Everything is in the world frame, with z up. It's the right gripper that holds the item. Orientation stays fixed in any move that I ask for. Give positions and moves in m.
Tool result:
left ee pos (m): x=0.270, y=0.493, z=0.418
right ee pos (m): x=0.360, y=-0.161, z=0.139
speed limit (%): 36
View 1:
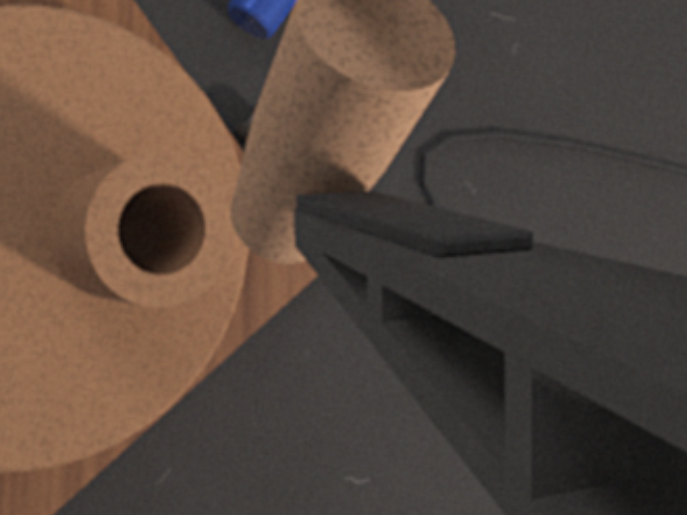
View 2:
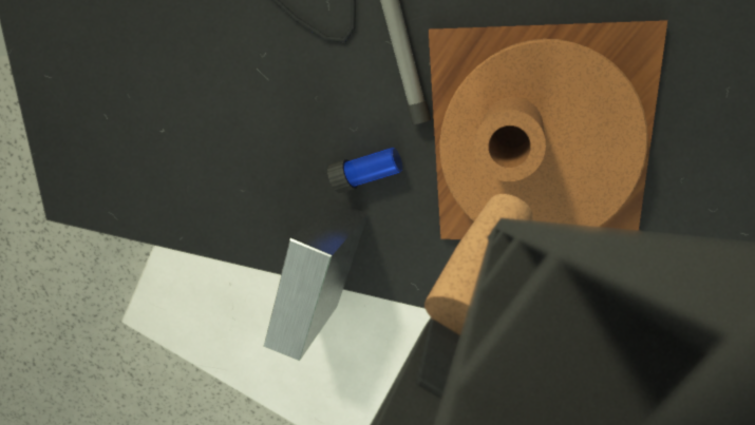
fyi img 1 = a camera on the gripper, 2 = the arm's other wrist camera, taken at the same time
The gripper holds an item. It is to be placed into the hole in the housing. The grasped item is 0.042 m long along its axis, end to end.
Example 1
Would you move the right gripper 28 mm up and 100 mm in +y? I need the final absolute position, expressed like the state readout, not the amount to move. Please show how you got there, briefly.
Now at x=0.360, y=-0.161, z=0.139
Move by x=0.000, y=0.100, z=0.028
x: 0.360 + 0.000 = 0.360
y: -0.161 + 0.100 = -0.061
z: 0.139 + 0.028 = 0.167
Final answer: x=0.360, y=-0.061, z=0.167
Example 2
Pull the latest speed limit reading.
36%
